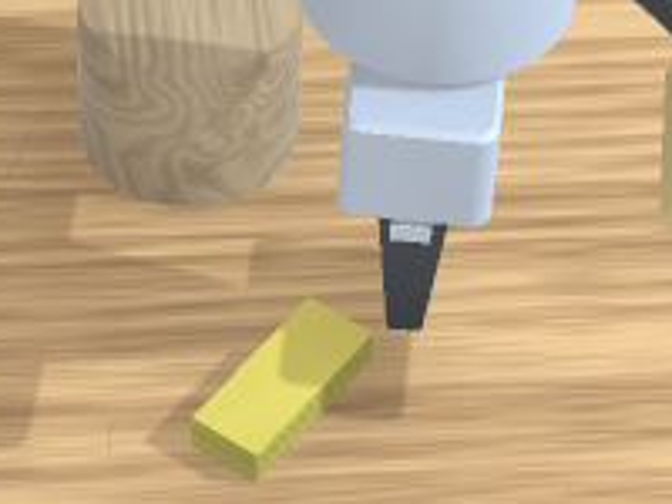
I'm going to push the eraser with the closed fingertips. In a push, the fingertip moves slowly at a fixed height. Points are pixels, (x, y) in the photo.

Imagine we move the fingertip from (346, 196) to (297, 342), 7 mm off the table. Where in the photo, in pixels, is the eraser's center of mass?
(282, 388)

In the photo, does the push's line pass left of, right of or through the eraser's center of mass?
Through it

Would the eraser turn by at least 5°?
No.
